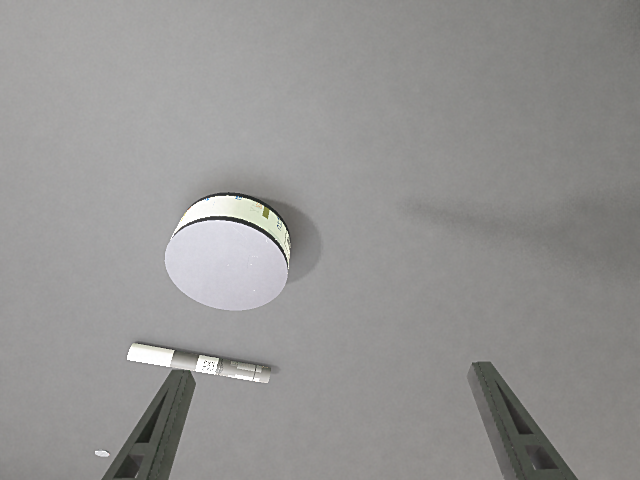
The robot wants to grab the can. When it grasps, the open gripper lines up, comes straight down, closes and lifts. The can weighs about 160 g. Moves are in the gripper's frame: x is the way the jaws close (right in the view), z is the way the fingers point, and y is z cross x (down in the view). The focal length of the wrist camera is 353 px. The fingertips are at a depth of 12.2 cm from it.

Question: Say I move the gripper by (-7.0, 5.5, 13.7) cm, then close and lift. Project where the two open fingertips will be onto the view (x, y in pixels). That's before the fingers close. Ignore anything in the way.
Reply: (170, 253) and (296, 249)

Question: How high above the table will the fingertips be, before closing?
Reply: 1.4 cm

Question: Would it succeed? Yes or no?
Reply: Yes
